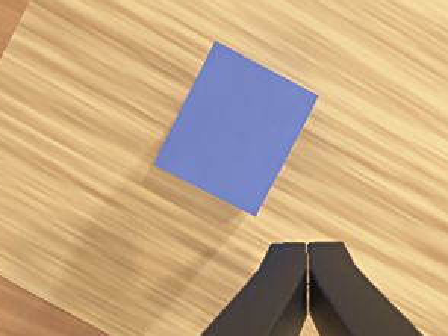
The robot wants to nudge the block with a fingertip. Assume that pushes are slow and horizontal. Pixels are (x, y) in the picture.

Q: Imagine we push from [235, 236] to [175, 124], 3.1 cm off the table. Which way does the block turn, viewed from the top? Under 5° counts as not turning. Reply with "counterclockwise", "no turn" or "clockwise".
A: clockwise
